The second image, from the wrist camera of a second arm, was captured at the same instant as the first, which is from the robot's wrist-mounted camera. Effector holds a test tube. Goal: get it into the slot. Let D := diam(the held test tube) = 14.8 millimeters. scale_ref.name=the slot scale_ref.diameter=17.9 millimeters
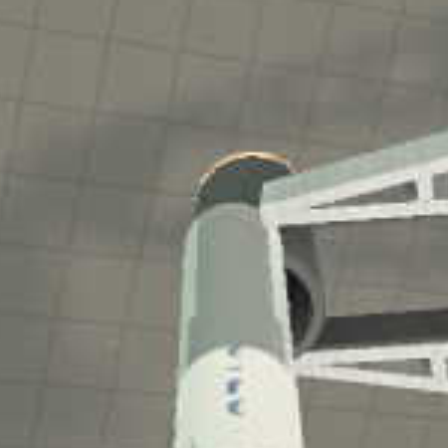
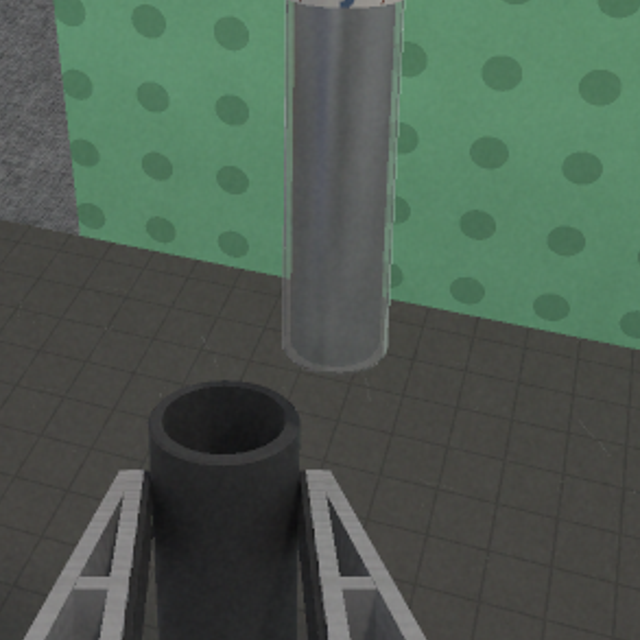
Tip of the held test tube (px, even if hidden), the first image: [233, 245]
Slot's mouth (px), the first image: [258, 311]
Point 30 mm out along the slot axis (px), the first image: [263, 398]
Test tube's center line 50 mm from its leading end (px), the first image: [237, 399]
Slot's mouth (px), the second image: [224, 418]
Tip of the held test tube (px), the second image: [334, 351]
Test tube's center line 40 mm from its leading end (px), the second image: [342, 78]
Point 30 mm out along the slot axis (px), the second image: [220, 226]
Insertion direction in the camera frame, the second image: [0.01, 0.92, 0.40]
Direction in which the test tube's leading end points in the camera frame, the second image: [0.01, 0.92, 0.40]
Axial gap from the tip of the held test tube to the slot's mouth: 9.4 mm
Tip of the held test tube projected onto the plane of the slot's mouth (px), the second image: [332, 408]
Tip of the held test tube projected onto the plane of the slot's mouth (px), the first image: [232, 223]
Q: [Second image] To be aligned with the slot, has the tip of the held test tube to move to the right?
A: No
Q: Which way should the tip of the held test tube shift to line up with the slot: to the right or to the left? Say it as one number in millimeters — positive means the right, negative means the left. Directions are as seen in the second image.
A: -15.7
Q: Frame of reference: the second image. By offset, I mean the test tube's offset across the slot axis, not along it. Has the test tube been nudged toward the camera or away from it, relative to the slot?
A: Away from it
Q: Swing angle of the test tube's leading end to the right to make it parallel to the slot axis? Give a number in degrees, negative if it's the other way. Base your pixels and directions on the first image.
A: 0.0
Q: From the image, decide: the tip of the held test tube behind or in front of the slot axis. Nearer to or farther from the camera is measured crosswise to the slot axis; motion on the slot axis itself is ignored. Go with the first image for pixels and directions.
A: In front
